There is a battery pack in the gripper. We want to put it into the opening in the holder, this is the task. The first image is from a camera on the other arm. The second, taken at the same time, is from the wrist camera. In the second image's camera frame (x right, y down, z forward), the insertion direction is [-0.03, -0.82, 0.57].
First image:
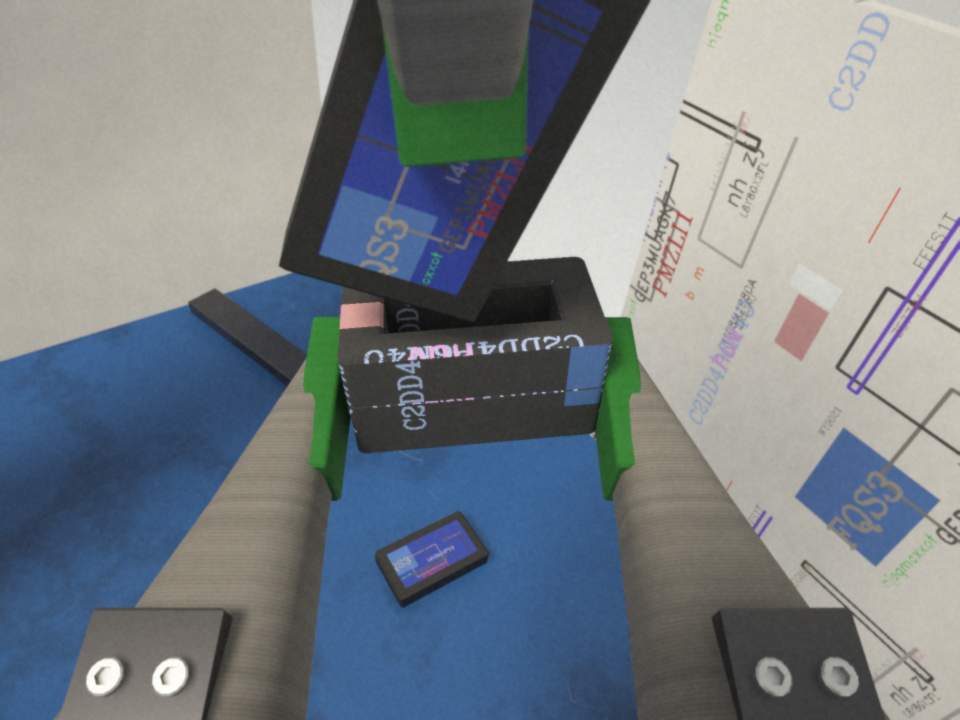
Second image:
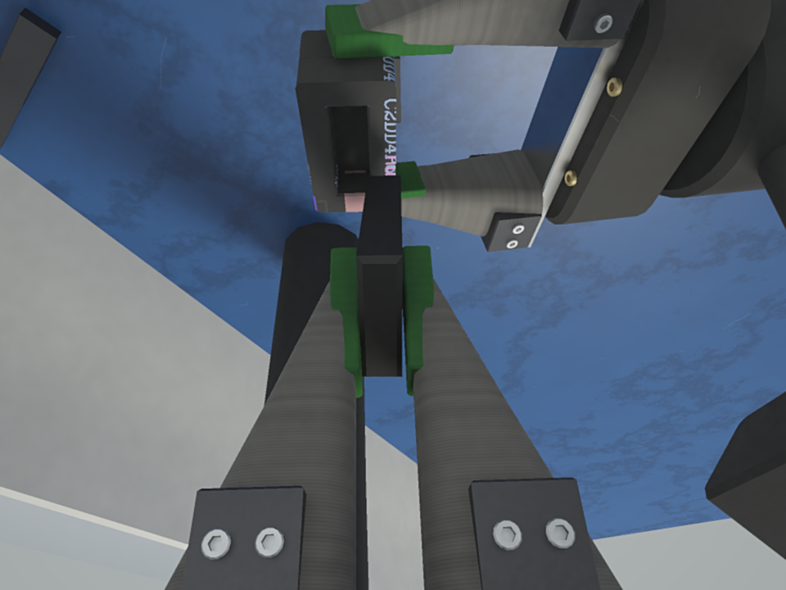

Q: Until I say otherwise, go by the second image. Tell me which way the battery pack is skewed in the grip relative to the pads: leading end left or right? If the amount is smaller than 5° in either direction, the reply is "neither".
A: neither
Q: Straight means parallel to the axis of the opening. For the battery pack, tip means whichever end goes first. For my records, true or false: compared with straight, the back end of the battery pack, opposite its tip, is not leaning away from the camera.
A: True
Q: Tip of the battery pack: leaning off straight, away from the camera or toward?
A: Away
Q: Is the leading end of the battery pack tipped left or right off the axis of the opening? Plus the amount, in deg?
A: 3° right
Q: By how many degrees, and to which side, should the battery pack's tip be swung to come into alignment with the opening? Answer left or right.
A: 3 degrees, left
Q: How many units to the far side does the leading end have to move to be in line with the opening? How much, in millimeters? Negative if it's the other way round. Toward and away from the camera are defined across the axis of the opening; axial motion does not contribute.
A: -14.4
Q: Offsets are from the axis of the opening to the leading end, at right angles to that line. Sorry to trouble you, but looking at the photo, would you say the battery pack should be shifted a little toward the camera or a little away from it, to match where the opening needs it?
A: toward
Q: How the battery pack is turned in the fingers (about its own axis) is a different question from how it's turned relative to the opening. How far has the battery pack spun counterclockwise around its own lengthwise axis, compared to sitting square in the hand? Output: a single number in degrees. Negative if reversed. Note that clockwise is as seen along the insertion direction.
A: 0
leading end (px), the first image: (379,283)
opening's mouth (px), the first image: (470,306)
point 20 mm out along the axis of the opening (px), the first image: (467,208)
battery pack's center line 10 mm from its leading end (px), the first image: (401,230)
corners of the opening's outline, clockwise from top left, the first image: (383,294), (551,282), (561,317), (383,331)
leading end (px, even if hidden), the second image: (385,224)
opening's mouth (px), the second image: (351,154)
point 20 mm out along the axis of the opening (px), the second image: (350,206)
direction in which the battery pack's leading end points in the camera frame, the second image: [0.02, -0.50, 0.86]
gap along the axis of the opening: 13.3 mm
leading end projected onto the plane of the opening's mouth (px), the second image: (383,191)
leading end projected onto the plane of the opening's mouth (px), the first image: (388,347)
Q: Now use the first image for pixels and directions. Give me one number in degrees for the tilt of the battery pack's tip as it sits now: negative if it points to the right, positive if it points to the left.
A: +25°
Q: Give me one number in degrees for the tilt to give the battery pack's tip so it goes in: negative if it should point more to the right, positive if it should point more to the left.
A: -25°
